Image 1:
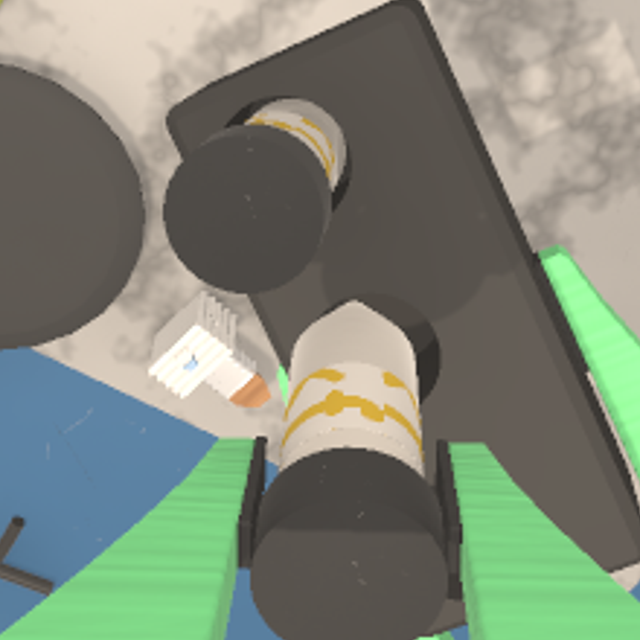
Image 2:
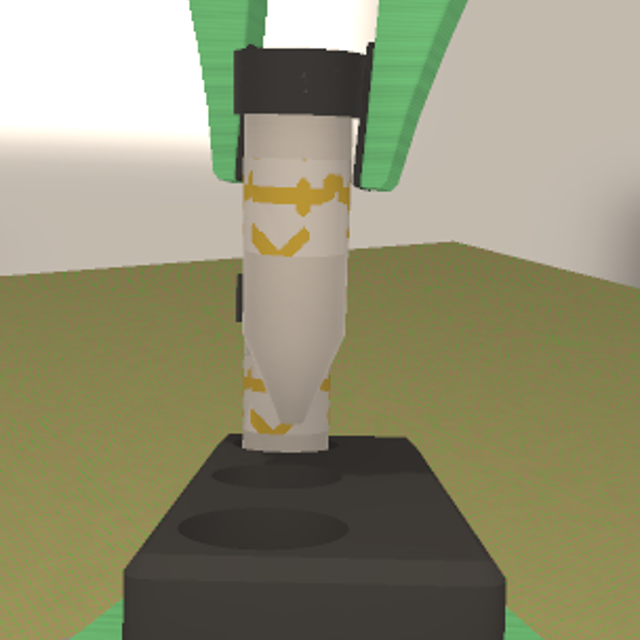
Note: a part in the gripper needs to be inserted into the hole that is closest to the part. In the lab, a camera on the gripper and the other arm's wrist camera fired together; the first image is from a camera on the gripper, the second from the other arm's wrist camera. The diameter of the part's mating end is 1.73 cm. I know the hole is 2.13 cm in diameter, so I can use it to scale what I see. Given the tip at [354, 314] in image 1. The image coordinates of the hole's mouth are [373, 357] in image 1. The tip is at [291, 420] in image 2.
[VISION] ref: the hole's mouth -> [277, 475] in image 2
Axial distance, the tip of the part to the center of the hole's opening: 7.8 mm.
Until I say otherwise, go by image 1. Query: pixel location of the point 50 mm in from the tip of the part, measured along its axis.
[350, 521]
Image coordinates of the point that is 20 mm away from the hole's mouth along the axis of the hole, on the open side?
[362, 406]
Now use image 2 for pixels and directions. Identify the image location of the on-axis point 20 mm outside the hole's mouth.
[279, 353]
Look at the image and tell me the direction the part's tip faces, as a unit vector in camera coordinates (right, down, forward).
[-0.03, 0.97, 0.25]
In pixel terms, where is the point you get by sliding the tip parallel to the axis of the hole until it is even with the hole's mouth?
[290, 465]
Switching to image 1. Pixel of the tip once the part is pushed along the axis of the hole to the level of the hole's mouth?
[359, 298]
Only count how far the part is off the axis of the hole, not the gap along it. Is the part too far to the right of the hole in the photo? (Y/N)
N
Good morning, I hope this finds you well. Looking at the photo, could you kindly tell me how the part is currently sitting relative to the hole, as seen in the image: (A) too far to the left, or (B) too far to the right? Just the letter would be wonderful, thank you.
A
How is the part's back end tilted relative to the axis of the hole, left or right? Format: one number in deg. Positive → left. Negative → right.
-7
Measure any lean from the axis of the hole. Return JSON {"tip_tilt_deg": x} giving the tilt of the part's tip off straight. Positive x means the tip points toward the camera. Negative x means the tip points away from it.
{"tip_tilt_deg": 8}
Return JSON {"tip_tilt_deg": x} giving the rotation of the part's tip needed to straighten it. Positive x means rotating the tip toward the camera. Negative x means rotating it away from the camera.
{"tip_tilt_deg": -8}
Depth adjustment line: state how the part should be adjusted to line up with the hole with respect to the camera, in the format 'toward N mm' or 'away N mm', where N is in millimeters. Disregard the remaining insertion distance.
away 9 mm
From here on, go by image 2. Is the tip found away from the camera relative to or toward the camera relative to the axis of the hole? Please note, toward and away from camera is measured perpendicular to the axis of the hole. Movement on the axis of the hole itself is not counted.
Away
